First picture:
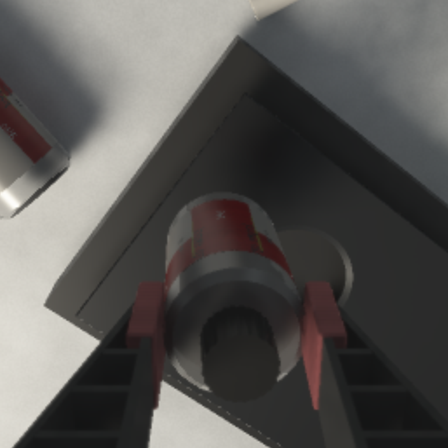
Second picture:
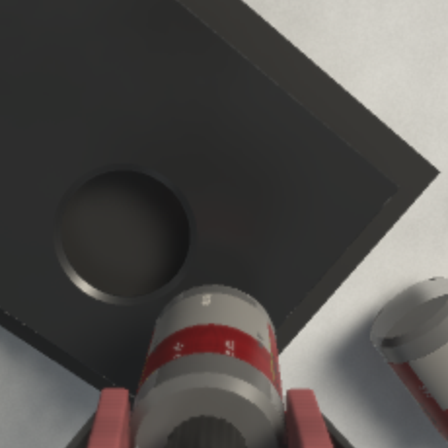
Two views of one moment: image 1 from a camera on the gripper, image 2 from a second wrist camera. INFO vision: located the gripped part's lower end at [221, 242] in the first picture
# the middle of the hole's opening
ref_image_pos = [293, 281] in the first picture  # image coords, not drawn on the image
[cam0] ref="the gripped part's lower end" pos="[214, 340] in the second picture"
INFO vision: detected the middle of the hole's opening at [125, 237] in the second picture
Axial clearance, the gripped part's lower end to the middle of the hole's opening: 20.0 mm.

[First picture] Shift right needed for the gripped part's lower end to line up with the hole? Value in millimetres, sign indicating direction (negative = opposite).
20.1
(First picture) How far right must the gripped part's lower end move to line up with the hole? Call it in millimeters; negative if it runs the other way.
20.1
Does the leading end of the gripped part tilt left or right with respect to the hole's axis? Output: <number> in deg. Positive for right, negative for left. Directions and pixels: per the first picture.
-3.2
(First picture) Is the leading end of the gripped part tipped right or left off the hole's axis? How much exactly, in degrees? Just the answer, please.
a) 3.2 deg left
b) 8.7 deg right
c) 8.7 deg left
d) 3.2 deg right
a
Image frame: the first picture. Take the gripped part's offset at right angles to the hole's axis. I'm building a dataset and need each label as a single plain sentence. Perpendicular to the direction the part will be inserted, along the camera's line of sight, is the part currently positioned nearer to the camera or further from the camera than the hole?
It is positioned nearer to the camera.
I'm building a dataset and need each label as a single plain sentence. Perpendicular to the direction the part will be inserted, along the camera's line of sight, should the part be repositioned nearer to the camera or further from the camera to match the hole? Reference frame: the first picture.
It should be repositioned further from the camera.
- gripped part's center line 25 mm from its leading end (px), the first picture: [227, 278]
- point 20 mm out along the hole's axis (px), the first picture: [299, 309]
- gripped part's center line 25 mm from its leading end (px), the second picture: [211, 382]
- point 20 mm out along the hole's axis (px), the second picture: [118, 258]
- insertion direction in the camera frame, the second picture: [0.00, -0.41, 0.91]
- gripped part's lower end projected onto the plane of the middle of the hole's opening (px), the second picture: [212, 313]
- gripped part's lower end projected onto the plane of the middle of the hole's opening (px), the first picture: [221, 218]
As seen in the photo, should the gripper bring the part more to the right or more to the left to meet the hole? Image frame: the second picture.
It should bring it more to the left.
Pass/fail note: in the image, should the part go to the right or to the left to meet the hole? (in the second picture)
To the left
